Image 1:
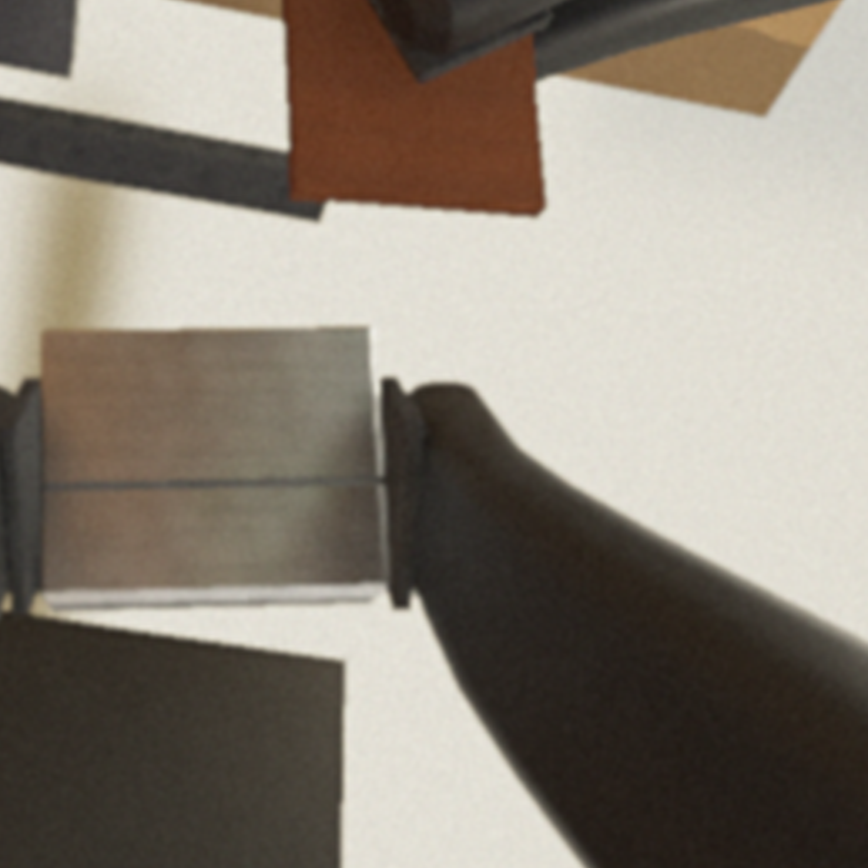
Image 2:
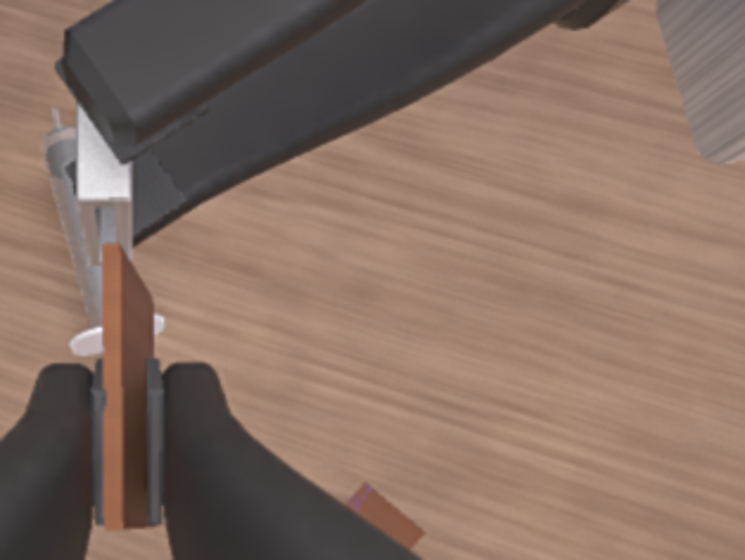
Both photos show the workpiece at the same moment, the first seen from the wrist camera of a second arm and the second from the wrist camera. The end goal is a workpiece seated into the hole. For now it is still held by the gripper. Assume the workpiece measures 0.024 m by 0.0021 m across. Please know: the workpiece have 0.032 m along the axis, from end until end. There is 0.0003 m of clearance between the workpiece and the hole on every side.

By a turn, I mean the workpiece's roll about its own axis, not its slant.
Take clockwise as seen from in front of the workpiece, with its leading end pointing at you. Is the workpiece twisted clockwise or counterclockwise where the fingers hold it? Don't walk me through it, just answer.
Clockwise
